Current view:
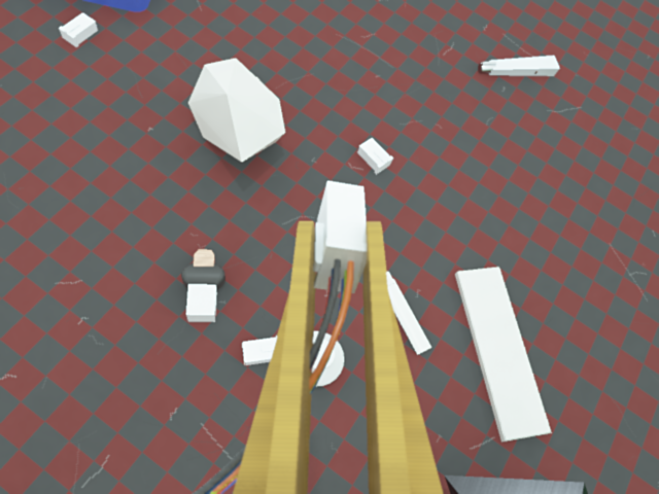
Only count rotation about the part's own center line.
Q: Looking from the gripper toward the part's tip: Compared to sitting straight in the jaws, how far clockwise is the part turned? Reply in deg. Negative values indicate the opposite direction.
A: 12
